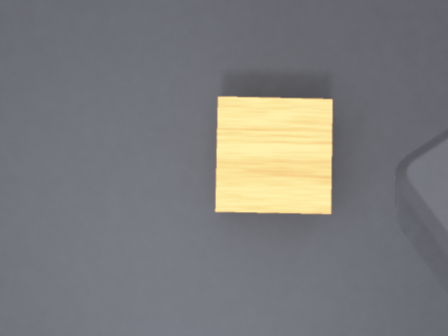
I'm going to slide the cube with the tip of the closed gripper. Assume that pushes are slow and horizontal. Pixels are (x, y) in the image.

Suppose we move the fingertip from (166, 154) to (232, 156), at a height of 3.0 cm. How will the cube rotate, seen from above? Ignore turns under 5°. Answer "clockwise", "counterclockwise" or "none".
none
